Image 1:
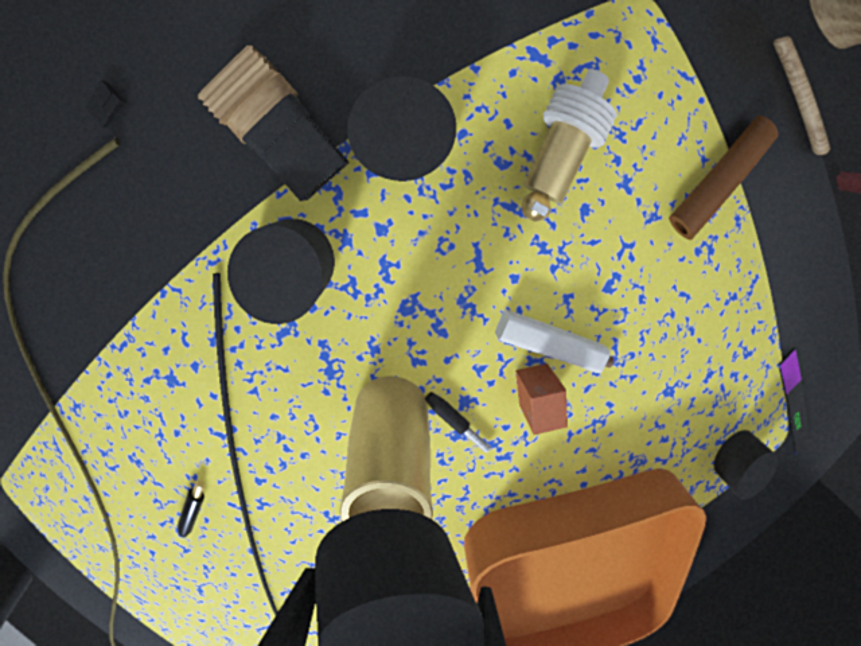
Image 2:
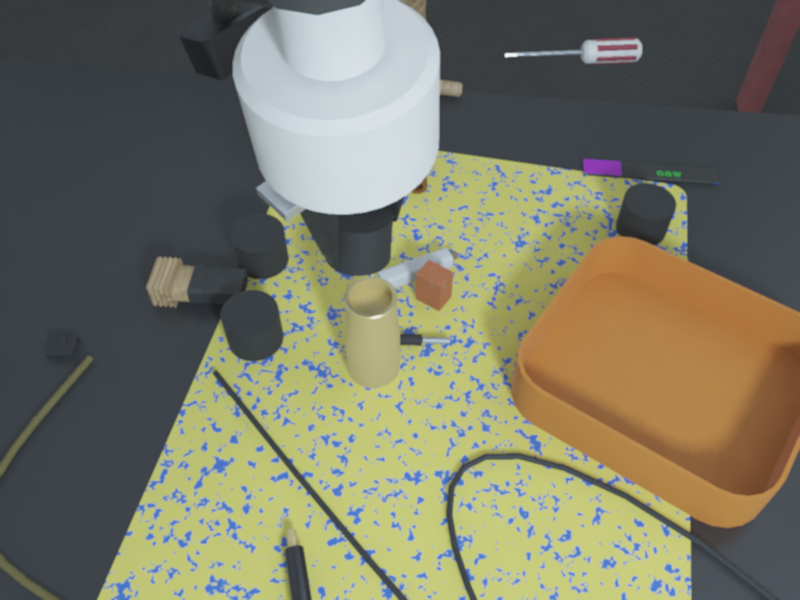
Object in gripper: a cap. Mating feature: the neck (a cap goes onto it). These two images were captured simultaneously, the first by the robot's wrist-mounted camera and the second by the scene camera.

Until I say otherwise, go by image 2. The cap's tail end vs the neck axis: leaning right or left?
right
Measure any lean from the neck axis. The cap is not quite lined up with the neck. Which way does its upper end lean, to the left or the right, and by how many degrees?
To the right, 4°
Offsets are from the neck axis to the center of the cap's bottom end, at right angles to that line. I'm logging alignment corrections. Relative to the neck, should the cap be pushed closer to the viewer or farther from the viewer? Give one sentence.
It should be pushed closer to the viewer.
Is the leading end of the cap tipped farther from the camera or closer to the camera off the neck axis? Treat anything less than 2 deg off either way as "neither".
closer
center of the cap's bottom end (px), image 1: (384, 560)
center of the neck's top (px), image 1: (386, 516)
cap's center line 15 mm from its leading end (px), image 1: (393, 602)
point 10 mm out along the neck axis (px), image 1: (385, 538)
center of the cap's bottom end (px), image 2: (357, 255)
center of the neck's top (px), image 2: (370, 296)
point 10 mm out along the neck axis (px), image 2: (370, 285)
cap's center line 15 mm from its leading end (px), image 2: (358, 232)
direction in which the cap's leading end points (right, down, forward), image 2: [-0.05, 0.75, 0.66]
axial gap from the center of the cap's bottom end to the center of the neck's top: 26 mm
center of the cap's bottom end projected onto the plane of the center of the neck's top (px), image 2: (359, 286)
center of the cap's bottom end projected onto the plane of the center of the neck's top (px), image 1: (386, 494)
